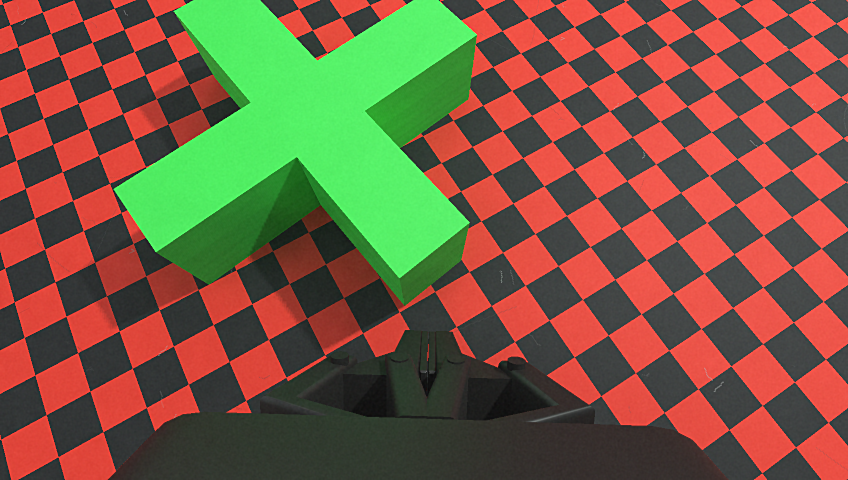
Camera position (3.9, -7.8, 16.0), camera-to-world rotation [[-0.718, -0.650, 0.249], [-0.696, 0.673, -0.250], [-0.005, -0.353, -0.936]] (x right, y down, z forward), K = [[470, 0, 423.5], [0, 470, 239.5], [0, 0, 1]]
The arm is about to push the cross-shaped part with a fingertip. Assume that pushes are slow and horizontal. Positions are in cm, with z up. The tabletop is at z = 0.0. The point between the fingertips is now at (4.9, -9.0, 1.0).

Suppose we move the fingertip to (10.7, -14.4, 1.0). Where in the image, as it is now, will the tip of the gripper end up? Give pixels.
(416, 143)

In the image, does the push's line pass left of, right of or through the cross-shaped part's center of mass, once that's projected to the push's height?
Right of it

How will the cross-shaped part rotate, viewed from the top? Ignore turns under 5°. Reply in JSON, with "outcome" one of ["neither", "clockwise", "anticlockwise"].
{"outcome": "anticlockwise"}
